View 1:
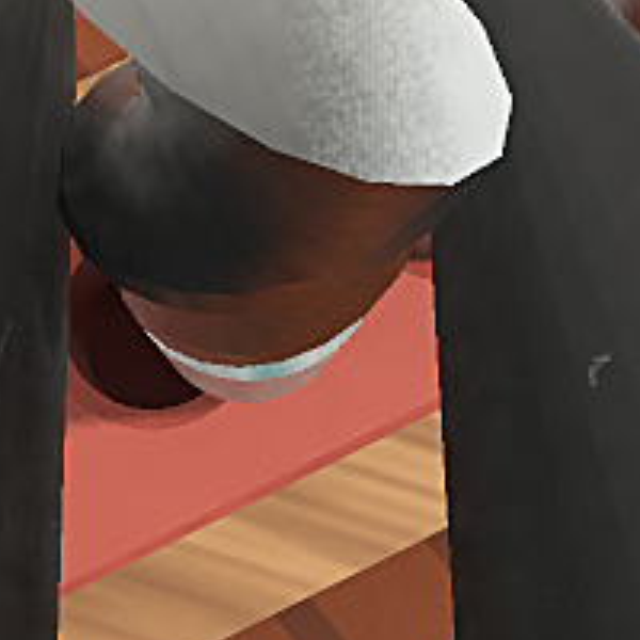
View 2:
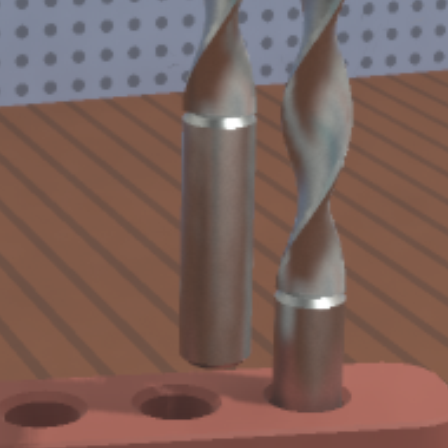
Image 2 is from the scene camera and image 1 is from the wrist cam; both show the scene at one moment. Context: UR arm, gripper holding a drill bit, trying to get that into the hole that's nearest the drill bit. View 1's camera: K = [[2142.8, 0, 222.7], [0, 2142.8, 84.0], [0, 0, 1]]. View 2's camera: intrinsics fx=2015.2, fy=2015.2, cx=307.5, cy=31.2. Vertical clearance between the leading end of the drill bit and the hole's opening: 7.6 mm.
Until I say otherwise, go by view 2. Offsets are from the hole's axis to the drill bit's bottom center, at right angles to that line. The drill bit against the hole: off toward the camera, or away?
toward the camera
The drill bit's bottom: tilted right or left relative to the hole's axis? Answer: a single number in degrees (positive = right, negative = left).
0
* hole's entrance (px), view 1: (151, 315)
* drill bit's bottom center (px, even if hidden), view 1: (249, 307)
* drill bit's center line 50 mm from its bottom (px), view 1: (249, 201)
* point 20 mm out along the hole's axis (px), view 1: (134, 285)
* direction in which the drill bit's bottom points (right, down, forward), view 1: [0.01, 0.17, 0.99]
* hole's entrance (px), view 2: (176, 401)
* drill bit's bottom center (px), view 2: (214, 358)
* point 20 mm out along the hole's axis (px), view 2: (178, 272)
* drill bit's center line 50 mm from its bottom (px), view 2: (221, 22)
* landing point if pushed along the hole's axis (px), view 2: (213, 407)
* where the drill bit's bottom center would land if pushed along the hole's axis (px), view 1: (249, 317)
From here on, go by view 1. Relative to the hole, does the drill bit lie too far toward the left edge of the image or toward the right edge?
It lies too far toward the right edge.
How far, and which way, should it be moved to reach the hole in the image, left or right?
6 mm left
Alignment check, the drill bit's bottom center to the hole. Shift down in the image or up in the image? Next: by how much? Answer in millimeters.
0 mm
